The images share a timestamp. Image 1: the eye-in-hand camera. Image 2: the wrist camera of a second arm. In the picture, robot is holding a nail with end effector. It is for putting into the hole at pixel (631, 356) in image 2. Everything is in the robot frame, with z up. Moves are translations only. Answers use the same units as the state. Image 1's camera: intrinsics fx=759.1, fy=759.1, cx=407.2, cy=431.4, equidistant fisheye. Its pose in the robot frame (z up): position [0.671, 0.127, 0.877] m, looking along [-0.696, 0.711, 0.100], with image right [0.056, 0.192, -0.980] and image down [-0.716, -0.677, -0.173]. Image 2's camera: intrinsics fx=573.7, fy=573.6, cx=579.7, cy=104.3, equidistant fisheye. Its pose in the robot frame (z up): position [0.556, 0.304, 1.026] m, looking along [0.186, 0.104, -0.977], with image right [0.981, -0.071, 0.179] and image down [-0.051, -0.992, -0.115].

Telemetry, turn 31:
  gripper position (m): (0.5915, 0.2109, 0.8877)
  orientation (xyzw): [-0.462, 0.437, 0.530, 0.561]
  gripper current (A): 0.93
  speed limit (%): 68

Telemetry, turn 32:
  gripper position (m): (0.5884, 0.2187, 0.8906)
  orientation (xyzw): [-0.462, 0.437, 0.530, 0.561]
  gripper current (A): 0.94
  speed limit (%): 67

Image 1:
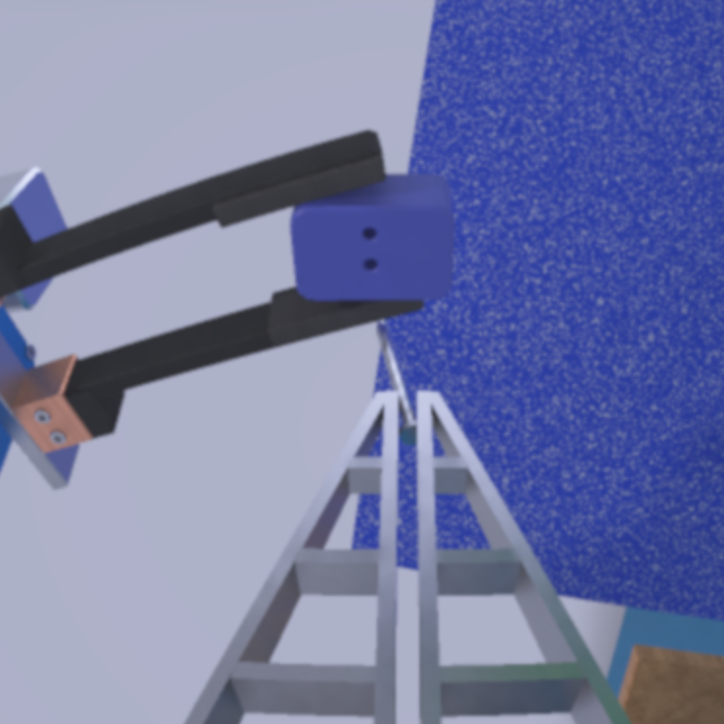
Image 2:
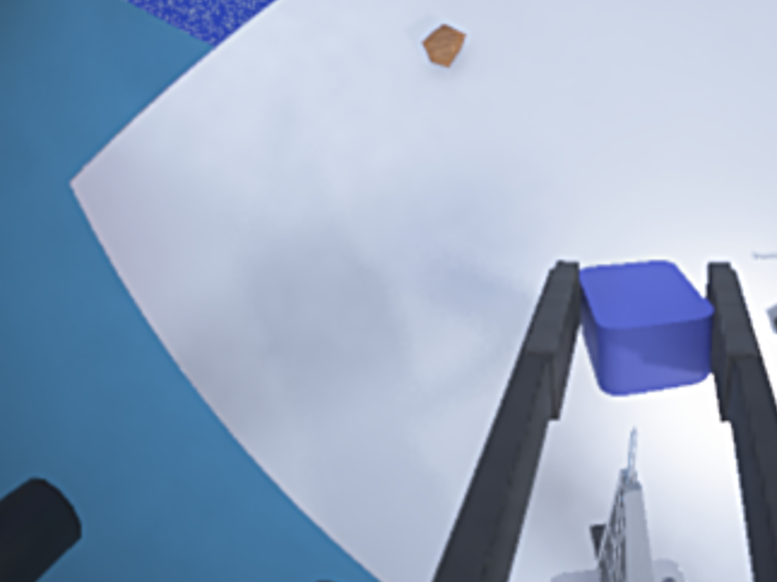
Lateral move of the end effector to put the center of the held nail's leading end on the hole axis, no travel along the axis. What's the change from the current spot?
(-0.0016, -0.0004, 0.0022)

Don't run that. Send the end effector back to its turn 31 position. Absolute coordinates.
(0.5915, 0.2109, 0.8877)
